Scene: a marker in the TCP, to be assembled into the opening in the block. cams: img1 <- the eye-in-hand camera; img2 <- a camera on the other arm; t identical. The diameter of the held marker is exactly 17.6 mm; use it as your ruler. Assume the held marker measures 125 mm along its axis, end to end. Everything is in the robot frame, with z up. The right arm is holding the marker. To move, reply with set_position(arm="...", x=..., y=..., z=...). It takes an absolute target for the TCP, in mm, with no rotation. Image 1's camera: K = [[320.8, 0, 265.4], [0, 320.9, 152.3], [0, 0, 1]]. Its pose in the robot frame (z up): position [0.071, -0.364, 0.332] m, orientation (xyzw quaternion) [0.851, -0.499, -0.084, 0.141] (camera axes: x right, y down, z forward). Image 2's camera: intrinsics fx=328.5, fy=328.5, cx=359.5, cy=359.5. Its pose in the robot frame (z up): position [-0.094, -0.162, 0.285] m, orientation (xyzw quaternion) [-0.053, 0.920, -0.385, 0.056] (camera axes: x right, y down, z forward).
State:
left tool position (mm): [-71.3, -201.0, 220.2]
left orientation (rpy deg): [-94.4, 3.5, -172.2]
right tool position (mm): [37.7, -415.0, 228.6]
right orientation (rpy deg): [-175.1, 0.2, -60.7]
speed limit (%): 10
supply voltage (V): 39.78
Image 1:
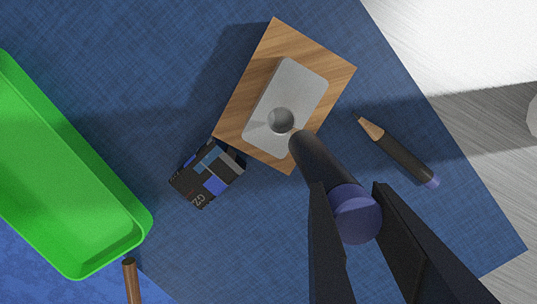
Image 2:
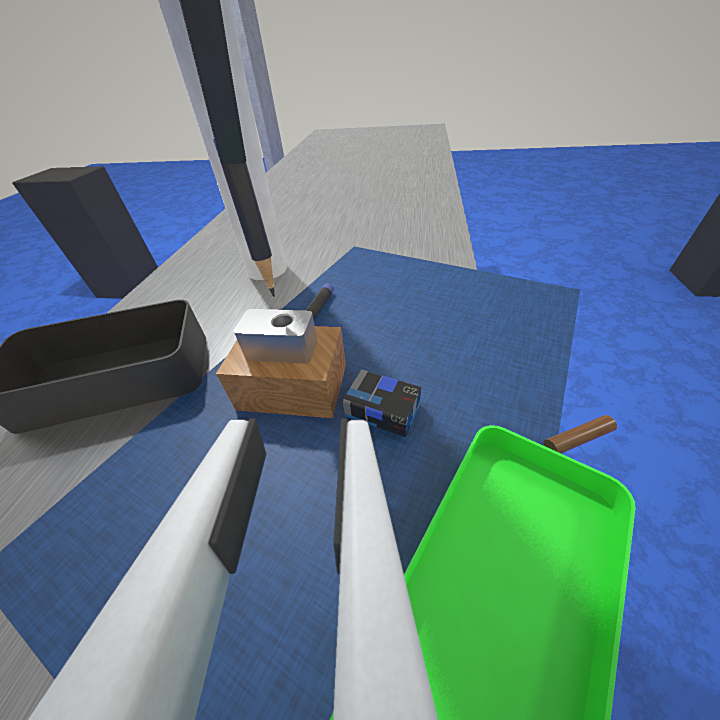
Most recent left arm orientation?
[-94.4, 3.5, -172.2]
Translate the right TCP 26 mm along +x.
set_position(arm="right", x=63.7, y=-415.0, z=228.6)
